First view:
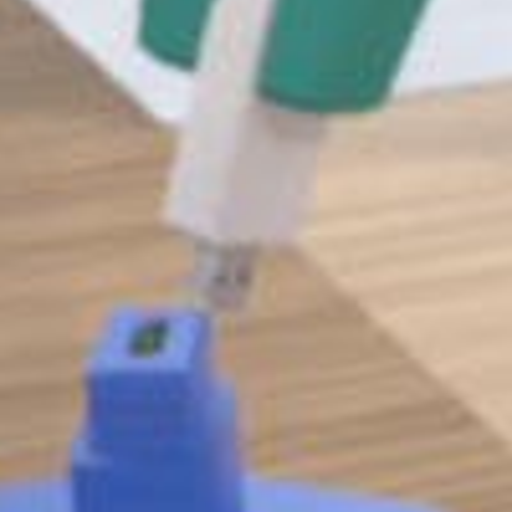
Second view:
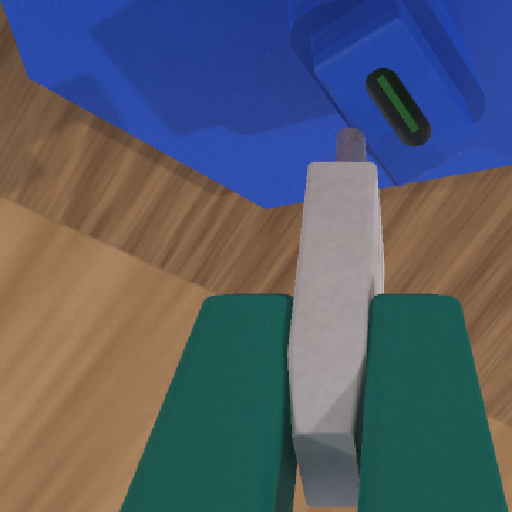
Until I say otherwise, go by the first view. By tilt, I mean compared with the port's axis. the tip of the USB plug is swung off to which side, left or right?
left
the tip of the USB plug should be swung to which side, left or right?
right
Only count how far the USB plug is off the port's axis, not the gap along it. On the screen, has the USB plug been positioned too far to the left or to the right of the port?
It has been positioned too far to the right.
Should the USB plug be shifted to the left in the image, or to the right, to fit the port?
It should be shifted to the left.
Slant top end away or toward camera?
toward
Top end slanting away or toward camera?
away
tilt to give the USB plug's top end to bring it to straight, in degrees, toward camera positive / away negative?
+9.4°
